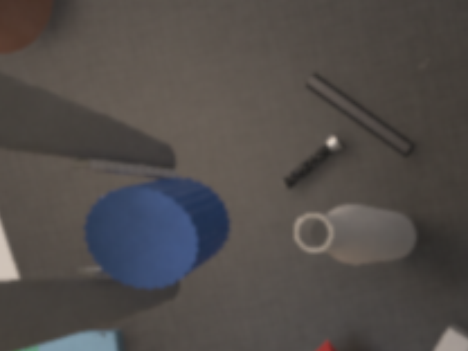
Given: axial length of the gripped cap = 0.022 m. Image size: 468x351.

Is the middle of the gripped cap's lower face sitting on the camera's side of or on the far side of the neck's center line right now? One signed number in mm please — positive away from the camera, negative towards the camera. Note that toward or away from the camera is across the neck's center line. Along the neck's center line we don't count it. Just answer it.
-0.1
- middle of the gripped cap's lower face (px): (184, 220)

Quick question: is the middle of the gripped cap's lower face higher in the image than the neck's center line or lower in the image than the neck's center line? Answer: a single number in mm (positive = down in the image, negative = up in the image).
-1.4

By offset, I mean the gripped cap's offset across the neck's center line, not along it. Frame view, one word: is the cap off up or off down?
up

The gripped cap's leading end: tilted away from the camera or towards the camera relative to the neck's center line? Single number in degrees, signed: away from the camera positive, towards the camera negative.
12

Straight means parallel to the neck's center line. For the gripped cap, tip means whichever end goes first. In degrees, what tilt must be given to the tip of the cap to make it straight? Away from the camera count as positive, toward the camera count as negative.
-12°
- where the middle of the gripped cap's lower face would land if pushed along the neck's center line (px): (313, 228)
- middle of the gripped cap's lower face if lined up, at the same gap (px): (184, 228)

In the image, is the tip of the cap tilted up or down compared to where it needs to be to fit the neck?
up

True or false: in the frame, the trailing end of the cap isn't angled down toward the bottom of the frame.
False
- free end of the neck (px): (313, 232)
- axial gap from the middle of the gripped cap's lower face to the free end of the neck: 73.5 mm
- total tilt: 15°
